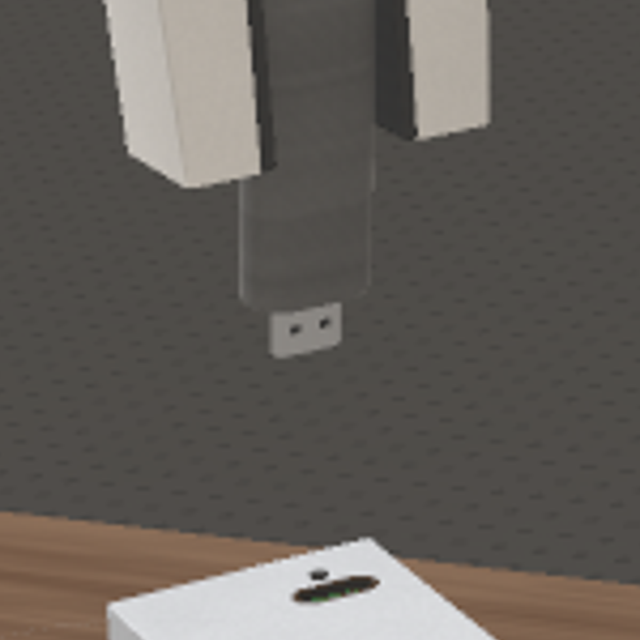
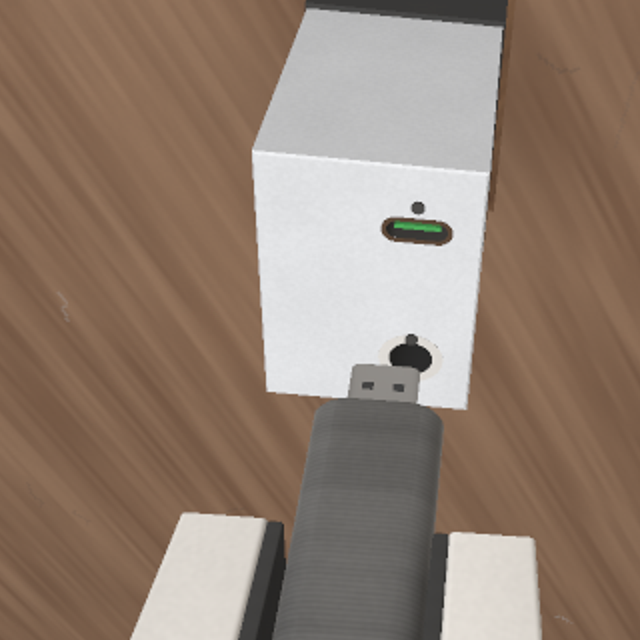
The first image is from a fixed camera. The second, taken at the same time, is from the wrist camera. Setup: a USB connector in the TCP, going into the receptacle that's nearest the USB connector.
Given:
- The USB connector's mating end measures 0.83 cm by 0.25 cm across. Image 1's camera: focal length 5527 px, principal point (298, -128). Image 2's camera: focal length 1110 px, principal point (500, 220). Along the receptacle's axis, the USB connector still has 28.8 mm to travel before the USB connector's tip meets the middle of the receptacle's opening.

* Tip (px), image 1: (305, 347)
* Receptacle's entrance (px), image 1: (335, 590)
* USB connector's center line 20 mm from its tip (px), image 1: (305, 185)
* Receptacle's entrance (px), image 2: (417, 231)
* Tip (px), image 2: (386, 370)
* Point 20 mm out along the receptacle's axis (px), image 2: (401, 328)
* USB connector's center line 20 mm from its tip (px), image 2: (365, 519)
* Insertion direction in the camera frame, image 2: [0.04, -0.61, 0.79]
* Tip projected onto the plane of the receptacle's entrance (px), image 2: (411, 224)
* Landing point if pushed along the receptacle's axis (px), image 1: (324, 588)
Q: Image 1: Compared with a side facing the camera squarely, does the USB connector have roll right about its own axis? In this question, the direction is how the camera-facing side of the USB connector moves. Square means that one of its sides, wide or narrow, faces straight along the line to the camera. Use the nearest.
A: Yes
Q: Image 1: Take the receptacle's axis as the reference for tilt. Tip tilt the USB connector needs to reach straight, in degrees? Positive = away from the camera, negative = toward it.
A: -7°
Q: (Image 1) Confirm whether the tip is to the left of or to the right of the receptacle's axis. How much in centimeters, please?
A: 0.12 cm left
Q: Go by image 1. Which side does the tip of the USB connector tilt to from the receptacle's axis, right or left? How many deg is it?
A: 4° left
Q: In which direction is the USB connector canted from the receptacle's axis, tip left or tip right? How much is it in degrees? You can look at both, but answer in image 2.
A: 1° left
